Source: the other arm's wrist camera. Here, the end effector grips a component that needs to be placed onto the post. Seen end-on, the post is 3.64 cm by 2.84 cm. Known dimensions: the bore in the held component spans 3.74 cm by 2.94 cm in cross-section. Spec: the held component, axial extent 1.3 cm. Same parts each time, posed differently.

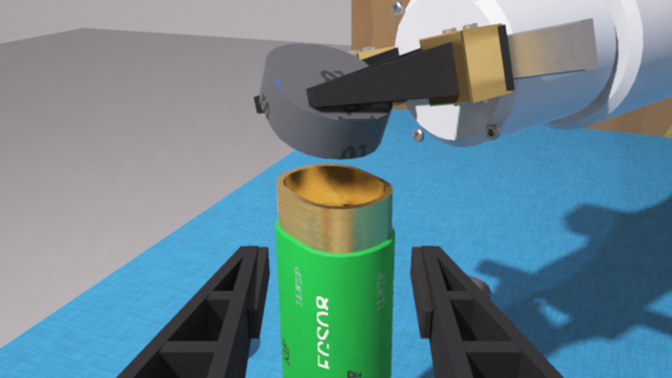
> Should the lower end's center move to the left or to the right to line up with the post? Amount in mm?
right, 4 mm
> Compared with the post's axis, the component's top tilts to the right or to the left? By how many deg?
right, 13.3°
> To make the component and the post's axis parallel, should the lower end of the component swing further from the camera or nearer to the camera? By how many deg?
nearer, 16.2°
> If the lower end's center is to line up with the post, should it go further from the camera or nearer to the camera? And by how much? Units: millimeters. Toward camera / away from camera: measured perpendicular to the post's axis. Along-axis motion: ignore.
nearer, 6 mm
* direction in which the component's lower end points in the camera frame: [-0.23, 0.77, 0.59]

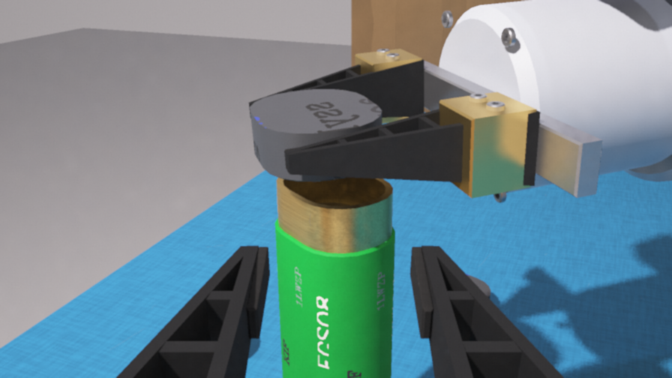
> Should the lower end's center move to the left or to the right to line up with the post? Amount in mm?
right, 5 mm
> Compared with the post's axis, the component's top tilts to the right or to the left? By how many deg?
left, 2.4°
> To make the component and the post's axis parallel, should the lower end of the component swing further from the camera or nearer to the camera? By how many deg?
nearer, 1.3°
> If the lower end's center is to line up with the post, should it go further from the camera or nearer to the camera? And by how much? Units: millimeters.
further, 6 mm
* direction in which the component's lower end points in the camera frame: [0.05, 0.92, 0.39]
